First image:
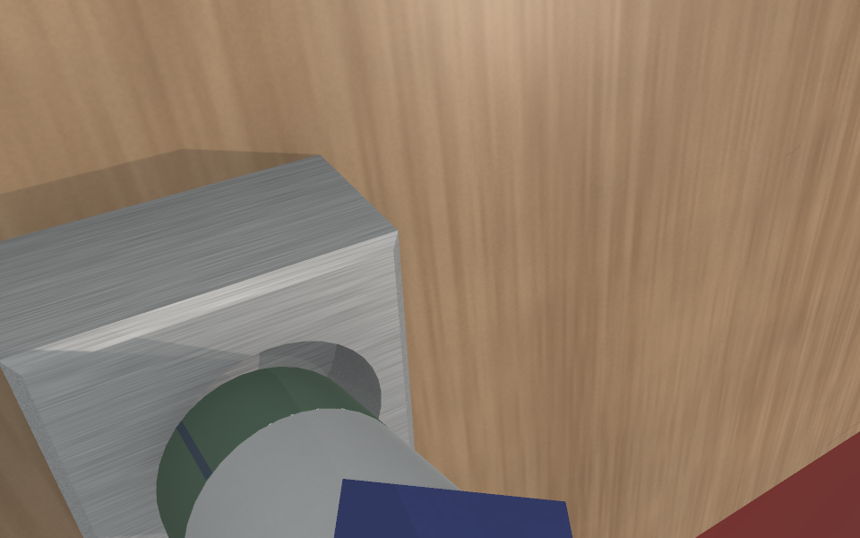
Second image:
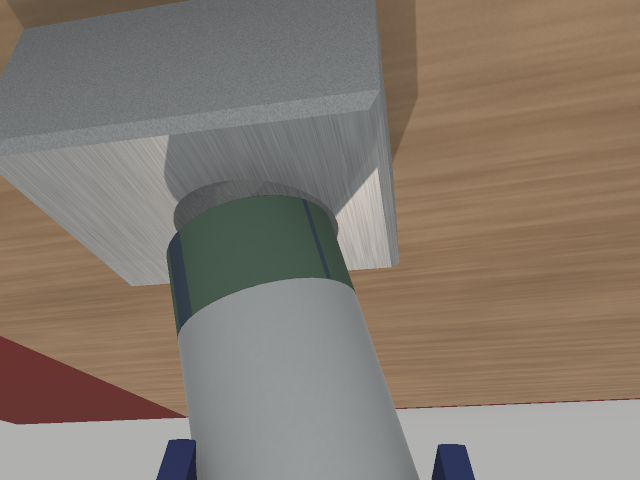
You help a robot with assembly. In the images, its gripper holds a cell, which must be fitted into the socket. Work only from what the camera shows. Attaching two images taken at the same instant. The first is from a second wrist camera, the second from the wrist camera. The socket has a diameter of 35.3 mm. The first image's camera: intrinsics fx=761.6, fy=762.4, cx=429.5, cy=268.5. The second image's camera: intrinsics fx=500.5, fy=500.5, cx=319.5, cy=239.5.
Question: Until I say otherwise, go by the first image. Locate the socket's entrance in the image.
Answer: x=284, y=431

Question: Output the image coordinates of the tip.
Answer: x=267, y=468

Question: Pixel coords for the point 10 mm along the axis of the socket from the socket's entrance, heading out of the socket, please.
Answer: x=307, y=473

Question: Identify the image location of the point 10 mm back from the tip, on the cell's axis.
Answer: x=290, y=499

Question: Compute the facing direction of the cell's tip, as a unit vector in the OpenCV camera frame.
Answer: [-0.50, -0.22, 0.84]

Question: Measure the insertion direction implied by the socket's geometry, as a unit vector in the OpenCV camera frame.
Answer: [-0.49, -0.48, 0.73]

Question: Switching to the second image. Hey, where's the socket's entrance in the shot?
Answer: x=257, y=229

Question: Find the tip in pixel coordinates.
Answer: x=251, y=245

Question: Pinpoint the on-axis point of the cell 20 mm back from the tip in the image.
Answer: x=274, y=337

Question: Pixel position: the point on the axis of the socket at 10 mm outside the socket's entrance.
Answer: x=253, y=270

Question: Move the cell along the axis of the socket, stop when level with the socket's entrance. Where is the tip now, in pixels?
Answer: x=254, y=216

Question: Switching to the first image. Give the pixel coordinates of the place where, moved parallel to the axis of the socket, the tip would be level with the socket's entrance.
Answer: x=253, y=439

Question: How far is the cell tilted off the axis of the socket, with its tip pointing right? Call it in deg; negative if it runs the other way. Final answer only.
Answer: -6

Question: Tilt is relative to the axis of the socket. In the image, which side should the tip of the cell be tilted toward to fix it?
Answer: Right

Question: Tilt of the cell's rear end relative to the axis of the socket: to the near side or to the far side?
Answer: Near side

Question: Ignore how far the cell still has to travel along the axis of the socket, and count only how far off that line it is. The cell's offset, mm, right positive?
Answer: -4.8 mm

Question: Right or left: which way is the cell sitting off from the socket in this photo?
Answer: left

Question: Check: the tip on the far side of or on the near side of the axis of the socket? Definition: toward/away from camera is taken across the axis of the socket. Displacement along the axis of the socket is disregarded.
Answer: Near side

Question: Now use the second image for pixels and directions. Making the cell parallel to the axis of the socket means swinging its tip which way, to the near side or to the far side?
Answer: Near side
